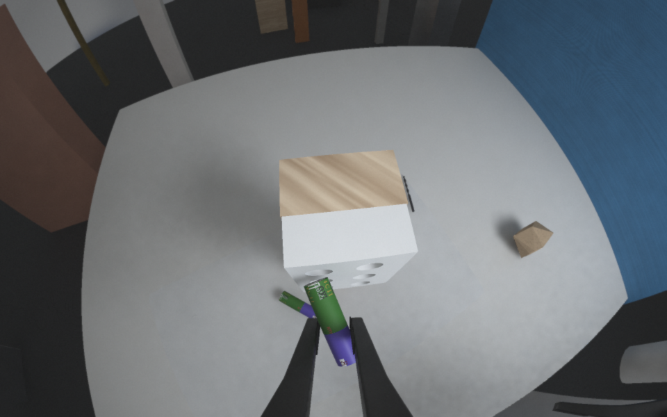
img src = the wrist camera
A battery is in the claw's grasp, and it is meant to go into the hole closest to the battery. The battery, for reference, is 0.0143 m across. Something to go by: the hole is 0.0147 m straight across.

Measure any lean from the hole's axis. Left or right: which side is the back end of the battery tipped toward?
Right
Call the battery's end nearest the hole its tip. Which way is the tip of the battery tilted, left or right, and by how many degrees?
Left, 15.9 degrees
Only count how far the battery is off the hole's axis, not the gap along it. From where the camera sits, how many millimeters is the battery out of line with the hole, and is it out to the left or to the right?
2.3 mm, to the left
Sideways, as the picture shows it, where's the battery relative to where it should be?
Too far left
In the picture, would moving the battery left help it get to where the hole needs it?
No
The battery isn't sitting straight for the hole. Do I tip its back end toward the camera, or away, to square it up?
Toward
